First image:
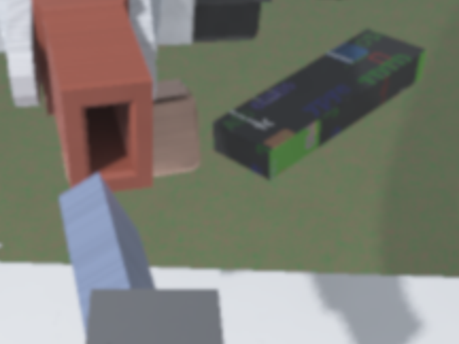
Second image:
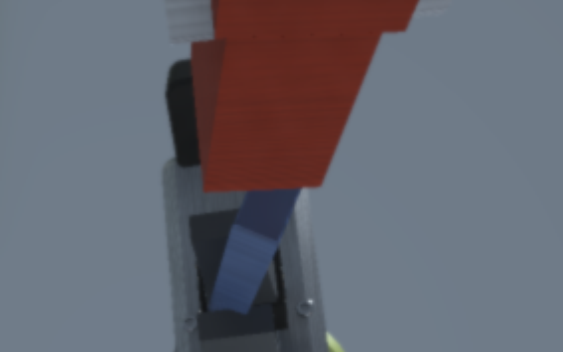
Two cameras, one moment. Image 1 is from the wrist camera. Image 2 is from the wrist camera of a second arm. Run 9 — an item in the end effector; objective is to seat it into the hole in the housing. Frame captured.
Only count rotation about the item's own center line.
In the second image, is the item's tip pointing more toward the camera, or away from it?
Toward
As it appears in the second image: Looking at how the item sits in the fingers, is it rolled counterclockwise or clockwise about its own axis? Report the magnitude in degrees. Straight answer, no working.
27° clockwise
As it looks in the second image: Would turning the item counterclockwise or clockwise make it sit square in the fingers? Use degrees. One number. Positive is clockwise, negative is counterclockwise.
-27
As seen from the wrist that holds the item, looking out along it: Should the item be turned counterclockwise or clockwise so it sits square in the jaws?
Clockwise
